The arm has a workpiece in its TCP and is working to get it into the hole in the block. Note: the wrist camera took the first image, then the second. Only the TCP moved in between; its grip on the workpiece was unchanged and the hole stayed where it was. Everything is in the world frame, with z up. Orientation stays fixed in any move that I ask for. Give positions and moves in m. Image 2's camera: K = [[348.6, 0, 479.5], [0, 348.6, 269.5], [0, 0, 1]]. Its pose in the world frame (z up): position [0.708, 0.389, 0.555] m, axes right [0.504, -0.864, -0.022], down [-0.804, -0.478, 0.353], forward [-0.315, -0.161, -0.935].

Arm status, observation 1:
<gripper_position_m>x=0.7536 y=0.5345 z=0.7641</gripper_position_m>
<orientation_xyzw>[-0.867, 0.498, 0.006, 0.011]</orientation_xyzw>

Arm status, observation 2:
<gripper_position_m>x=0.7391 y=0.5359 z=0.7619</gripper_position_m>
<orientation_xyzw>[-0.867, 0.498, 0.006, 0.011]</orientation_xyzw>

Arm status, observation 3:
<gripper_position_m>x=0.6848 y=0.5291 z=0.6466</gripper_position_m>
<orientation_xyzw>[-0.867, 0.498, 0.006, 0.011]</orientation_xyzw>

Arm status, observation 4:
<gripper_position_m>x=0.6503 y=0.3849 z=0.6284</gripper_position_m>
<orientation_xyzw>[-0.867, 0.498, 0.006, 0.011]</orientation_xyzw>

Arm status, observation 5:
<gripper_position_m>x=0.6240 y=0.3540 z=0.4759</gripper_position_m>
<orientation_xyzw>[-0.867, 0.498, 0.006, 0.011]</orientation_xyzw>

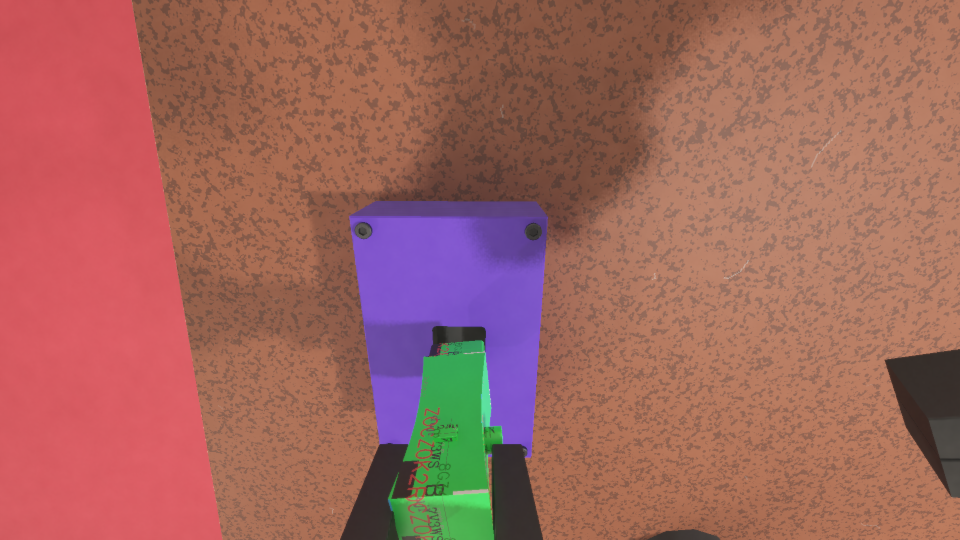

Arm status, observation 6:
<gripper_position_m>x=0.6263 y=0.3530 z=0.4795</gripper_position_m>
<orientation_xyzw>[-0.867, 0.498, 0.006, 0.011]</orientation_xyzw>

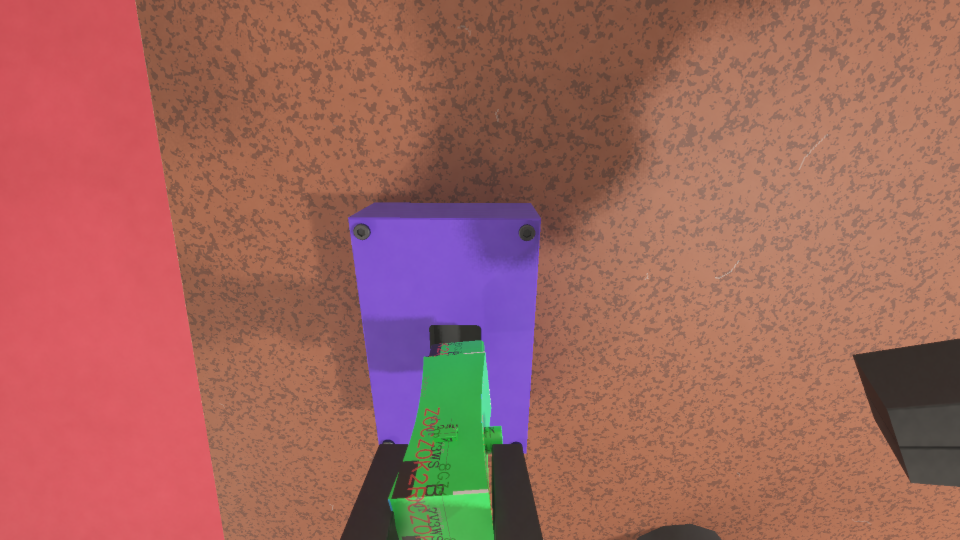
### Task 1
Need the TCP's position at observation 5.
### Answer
x=0.6240 y=0.3540 z=0.4759
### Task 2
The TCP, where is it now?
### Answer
x=0.6263 y=0.3530 z=0.4795
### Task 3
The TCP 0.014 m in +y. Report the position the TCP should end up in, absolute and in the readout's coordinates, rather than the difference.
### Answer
x=0.6263 y=0.3670 z=0.4795
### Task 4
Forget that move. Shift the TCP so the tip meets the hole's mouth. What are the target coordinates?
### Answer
x=0.6245 y=0.3555 z=0.4673
